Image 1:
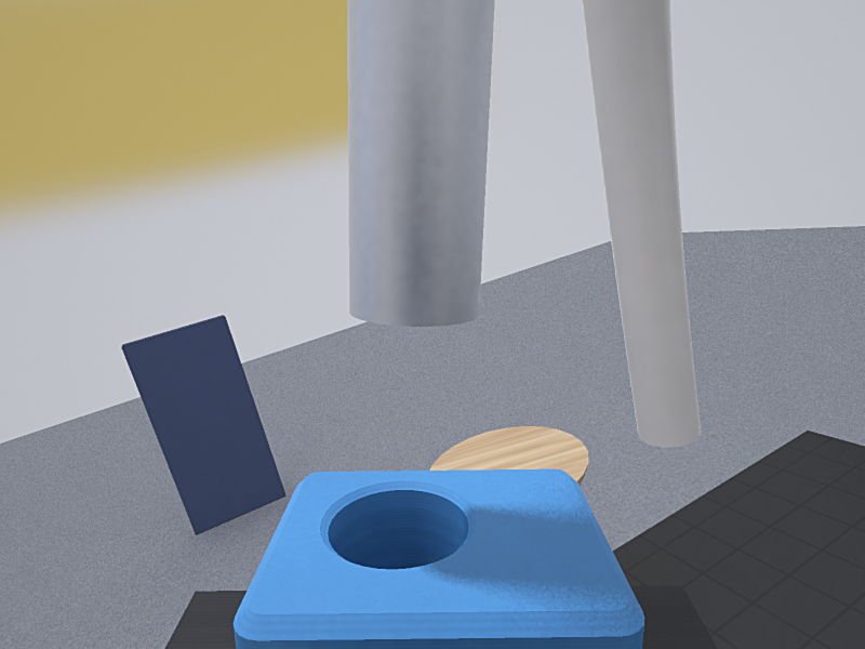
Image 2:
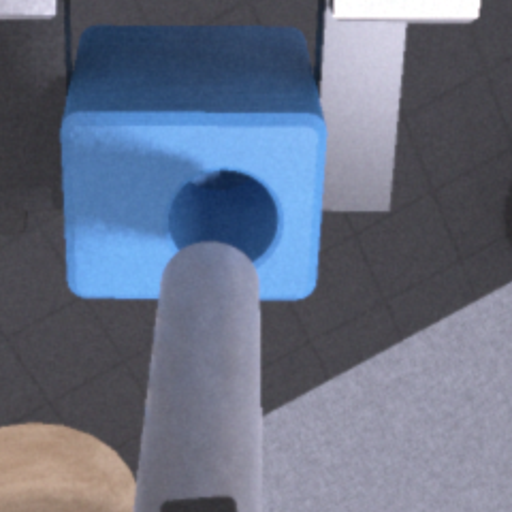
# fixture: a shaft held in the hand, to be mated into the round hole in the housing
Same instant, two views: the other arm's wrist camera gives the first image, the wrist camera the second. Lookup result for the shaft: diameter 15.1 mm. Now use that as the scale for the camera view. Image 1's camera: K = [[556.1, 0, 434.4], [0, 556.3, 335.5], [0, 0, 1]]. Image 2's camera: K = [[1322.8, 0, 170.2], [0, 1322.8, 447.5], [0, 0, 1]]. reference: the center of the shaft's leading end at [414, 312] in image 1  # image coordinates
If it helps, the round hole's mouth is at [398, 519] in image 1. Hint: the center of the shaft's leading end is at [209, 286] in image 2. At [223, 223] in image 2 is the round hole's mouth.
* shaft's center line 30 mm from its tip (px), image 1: [420, 30]
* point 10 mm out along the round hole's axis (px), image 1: [396, 451]
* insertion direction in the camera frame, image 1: [0.01, 0.97, 0.24]
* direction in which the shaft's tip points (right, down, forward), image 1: [-0.03, 0.97, 0.24]
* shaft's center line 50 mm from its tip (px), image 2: [199, 481]
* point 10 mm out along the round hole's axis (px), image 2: [224, 249]
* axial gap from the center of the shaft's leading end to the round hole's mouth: 29.2 mm
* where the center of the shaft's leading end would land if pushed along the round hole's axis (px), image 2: [206, 207]
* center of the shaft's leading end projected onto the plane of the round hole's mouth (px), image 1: [419, 532]
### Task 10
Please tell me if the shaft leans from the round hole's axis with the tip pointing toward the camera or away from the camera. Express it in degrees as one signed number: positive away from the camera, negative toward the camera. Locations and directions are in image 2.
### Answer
-0.2
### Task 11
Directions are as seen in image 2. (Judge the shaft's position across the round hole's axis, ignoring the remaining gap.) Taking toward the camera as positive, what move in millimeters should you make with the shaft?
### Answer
-3.3 mm
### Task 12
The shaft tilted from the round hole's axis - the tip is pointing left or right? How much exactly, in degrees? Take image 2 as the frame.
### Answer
right, 2.4 degrees
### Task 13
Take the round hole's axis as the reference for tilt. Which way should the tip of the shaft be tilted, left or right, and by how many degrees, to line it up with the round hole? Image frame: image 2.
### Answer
Left, 2.4 degrees
